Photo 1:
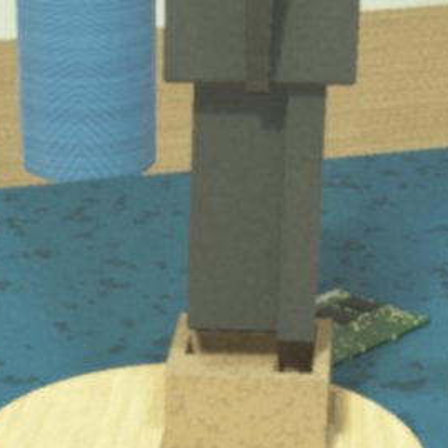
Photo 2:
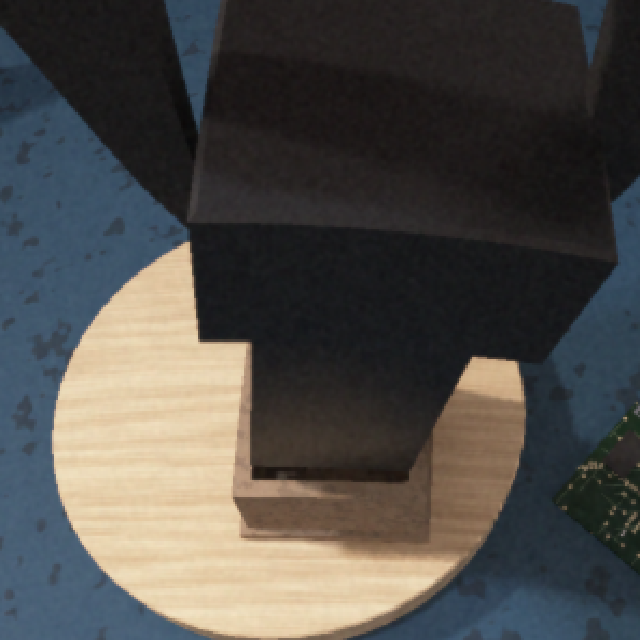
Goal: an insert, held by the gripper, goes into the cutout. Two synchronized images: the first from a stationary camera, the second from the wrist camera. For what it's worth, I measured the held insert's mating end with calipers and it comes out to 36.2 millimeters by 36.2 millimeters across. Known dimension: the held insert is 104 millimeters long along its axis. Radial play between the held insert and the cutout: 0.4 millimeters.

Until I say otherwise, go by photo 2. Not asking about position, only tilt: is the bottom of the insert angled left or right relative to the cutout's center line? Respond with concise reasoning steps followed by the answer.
Bottom at (331, 399)
50 mm back along its center line: (357, 287)
If it were straight, that would be at (315, 283)
The difference has a component of 41.2 px right
At about 5.59 px/mm, that's 41.2 / 5.59 = 7.4 mm
Its tail end leans asin(7.4 / 50) = 9° that way, so its bottom points left
Answer: left
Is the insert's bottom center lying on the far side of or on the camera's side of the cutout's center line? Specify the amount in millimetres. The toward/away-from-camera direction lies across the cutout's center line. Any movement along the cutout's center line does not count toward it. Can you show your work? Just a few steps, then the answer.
Photo 2: bottom at (331, 399), cutout at (333, 410)
Photo 1: bottom at (250, 327), cutout at (250, 345)
Let g be the gap along the axis, d the offset away from photo 2's camera, and s the offset to the right in photo 2
s ≈ -0.2 mm
In photo 2 it looks 2.7 mm out along the axis: 0.43 g + 0.9 d = 2.7
In photo 1 it looks 5.2 mm out along the axis: 0.92 g - 0.05 d + 0.39 s = 5.2
Solving: g = 5.8 mm, d = 0.3 mm
Answer: far side, 0.3 mm
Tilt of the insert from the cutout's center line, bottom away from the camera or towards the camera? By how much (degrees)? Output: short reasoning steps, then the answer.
Bottom at (331, 399)
50 mm back along its center line: (357, 287)
If it were straight, that would be at (315, 283)
The difference has a component of 8.5 px towards the camera
At about 4.4 px/mm, that's 8.5 / 4.4 = 1.9 mm
Its tail end leans asin(1.9 / 50) = 2° that way, so its bottom points away from the camera
Answer: away, 2 degrees
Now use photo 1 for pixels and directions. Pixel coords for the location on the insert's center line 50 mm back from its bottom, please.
(257, 155)
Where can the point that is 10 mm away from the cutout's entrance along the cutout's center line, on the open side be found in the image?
(251, 313)
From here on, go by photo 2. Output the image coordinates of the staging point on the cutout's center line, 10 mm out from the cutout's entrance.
(331, 392)
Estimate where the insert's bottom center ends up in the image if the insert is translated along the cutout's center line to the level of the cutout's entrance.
(332, 409)
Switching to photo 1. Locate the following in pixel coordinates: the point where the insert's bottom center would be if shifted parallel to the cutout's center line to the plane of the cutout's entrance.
(250, 345)
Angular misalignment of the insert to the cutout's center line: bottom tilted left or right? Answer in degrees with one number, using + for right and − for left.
-1
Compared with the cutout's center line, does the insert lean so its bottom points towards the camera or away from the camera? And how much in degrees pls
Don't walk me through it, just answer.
towards, 9 degrees
